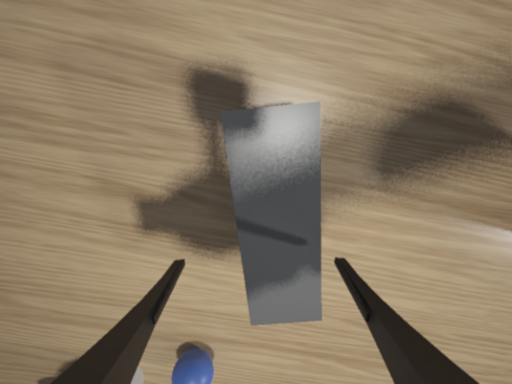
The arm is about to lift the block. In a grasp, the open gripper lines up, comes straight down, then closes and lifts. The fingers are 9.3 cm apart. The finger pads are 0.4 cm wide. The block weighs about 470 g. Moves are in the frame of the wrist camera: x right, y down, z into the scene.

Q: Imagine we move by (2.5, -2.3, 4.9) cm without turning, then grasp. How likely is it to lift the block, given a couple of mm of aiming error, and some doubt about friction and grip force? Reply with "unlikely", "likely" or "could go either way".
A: likely
